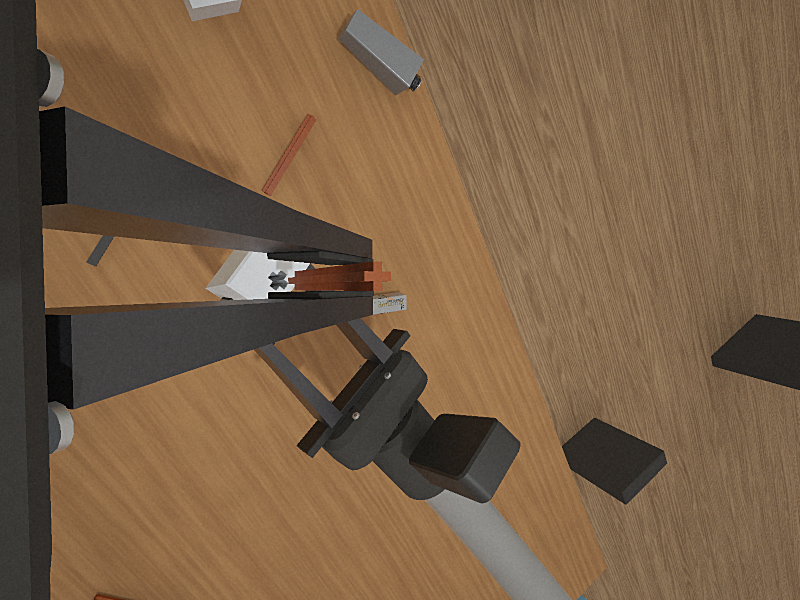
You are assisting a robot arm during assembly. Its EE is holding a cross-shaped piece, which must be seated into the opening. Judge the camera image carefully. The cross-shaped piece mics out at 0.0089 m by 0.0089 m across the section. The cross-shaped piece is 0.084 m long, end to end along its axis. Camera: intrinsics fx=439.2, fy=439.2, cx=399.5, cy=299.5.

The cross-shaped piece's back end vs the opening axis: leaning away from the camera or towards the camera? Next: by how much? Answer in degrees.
3.5° towards
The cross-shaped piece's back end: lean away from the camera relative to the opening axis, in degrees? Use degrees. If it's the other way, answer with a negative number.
-3.5
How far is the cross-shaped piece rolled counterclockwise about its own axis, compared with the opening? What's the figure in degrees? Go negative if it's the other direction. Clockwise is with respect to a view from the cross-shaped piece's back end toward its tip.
+35.8
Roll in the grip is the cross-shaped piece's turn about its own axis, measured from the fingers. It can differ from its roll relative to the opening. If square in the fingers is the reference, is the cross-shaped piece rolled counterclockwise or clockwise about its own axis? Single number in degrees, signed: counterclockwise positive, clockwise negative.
0.0
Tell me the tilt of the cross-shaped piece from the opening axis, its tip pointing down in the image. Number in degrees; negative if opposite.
-1.3
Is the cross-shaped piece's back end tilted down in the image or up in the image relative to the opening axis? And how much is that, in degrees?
1.3° down
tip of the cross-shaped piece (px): (297, 280)
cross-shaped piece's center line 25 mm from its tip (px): (314, 279)
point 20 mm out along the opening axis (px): (291, 278)
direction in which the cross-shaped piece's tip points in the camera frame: [-0.49, -0.02, 0.87]
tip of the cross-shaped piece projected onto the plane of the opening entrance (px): (281, 283)
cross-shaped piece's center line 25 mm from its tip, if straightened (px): (317, 277)
